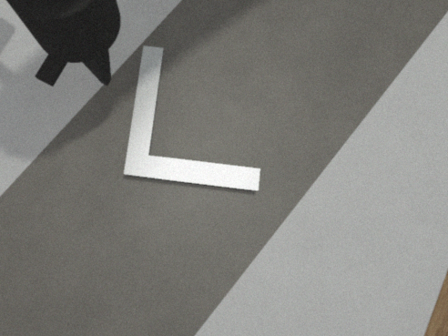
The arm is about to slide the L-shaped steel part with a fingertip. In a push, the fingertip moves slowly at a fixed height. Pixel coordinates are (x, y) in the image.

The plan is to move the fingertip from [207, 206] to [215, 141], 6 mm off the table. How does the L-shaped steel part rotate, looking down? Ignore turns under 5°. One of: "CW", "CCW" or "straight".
CCW

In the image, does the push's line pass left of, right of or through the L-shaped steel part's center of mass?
Right of it

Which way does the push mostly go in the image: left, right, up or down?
up
